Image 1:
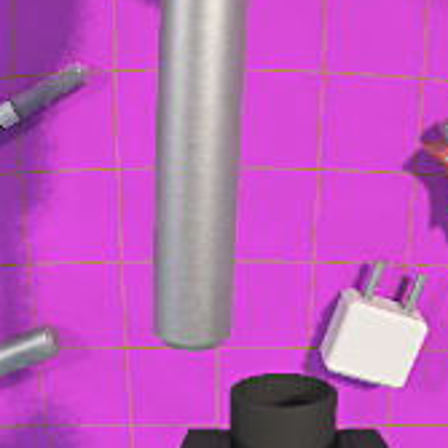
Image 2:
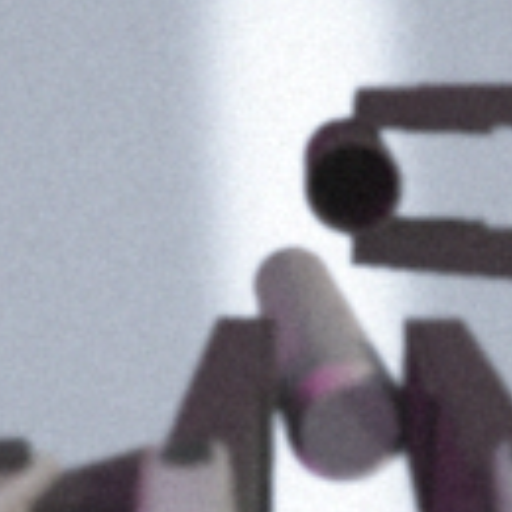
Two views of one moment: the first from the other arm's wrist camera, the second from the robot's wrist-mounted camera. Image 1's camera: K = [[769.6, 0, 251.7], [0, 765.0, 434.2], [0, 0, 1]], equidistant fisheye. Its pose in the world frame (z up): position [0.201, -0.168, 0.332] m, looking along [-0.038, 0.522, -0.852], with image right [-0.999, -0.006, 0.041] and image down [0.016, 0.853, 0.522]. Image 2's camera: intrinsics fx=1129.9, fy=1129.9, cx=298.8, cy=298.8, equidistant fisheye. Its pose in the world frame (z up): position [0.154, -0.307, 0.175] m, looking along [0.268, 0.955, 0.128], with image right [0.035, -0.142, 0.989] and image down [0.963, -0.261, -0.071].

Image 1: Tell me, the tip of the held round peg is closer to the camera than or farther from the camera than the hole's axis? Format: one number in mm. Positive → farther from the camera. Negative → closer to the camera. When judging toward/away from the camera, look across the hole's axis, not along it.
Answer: 11.6
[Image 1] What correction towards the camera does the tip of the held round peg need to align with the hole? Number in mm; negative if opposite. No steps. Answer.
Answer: 11.6
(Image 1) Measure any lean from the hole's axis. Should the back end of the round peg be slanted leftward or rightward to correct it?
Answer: It should be slanted leftward.
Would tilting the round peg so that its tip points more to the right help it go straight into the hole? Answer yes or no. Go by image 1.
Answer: yes
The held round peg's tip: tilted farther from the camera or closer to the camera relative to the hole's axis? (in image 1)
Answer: farther
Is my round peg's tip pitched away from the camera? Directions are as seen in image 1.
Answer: Yes.
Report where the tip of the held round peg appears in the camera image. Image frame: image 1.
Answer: [192, 340]
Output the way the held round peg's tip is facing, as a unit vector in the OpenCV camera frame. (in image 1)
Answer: [-0.05, 0.88, 0.47]
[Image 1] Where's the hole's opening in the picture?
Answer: [283, 389]
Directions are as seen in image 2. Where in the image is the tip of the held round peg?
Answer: [291, 282]
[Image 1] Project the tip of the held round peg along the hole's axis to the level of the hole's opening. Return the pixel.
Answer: [193, 369]
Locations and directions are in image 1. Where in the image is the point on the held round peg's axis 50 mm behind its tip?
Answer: [201, 70]
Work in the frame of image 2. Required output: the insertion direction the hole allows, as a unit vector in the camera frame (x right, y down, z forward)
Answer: [0.00, -0.27, 0.96]
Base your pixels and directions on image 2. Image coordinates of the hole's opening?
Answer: [353, 187]
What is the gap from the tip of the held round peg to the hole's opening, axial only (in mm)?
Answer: 5.6 mm
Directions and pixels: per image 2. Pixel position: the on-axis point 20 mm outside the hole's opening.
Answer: [359, 208]
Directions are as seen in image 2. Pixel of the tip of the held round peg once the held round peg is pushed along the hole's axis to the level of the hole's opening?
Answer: [292, 274]
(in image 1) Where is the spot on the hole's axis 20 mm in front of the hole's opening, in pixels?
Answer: [285, 277]
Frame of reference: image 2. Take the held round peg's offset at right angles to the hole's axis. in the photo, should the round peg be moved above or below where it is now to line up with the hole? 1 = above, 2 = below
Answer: 1
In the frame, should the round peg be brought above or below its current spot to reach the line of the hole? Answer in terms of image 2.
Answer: Above
